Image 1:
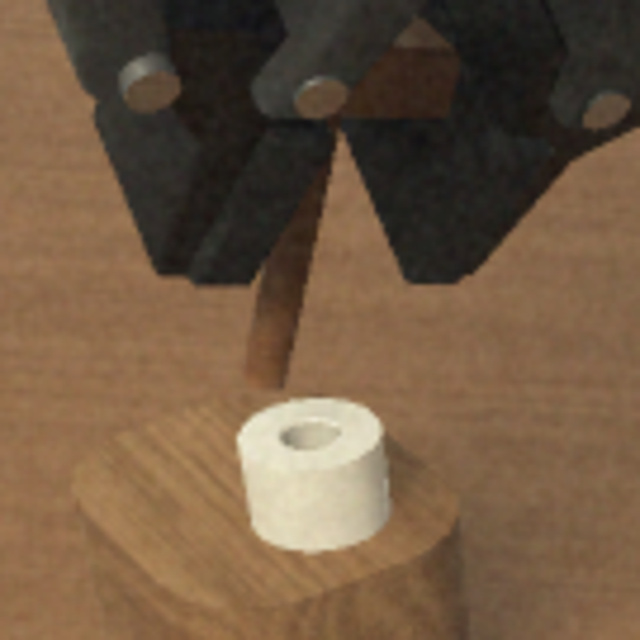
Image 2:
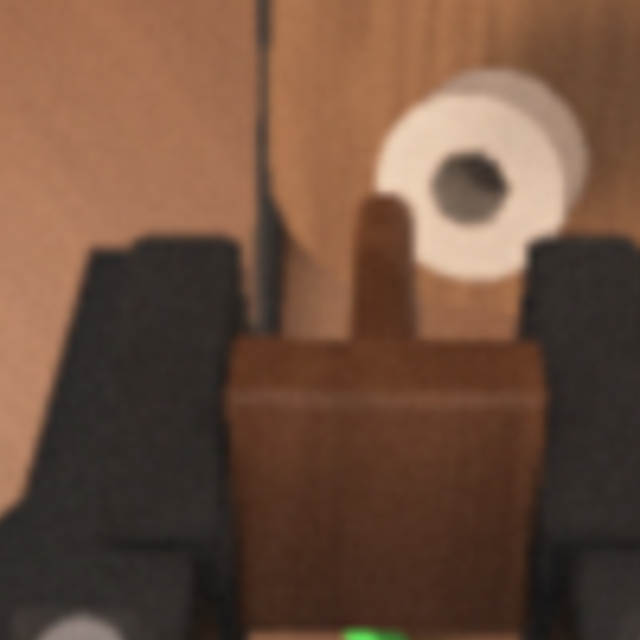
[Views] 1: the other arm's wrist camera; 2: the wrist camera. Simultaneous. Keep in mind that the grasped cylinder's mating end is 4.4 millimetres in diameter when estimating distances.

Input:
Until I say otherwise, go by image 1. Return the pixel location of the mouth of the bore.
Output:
(309, 434)

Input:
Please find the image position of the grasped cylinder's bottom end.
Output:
(263, 379)

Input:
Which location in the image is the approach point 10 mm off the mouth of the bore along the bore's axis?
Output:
(296, 343)

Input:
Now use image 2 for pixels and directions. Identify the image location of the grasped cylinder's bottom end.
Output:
(384, 219)

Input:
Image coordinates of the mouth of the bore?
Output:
(469, 188)

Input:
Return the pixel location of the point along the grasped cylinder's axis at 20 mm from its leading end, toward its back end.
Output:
(384, 361)

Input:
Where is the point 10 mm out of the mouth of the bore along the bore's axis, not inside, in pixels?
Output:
(436, 226)

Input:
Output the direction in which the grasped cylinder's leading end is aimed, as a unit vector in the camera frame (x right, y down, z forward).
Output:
[0.00, -0.39, 0.92]

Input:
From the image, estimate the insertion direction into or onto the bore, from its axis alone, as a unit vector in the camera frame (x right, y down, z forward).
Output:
[0.28, -0.23, 0.93]

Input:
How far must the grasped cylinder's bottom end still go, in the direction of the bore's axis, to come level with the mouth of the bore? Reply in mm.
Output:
7.8 mm

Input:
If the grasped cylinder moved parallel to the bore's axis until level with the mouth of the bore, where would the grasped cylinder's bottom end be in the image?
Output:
(412, 190)

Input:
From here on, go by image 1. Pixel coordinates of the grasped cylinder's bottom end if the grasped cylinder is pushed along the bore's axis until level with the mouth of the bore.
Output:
(274, 450)

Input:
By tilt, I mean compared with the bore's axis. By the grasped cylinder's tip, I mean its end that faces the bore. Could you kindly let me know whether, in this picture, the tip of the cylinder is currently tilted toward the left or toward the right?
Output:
The tip is tilted toward the left.

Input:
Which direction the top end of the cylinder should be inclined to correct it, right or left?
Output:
It should be inclined to the left.

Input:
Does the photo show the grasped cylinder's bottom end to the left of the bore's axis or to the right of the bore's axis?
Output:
left

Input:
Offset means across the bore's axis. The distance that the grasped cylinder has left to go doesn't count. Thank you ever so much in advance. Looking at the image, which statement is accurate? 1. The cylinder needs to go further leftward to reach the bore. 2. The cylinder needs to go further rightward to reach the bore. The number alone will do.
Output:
2

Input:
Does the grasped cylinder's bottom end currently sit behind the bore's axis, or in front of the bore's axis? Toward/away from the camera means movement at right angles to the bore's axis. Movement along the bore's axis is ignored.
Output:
in front

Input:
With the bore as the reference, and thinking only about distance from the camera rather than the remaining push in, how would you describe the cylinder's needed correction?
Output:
Further from the camera

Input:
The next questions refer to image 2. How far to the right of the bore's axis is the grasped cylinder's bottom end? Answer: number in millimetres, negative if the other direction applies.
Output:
-4.5

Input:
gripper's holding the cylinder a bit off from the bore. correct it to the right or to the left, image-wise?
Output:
to the right

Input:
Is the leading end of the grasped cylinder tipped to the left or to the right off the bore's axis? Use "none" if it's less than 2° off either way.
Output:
left

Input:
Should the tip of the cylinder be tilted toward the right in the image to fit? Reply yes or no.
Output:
yes
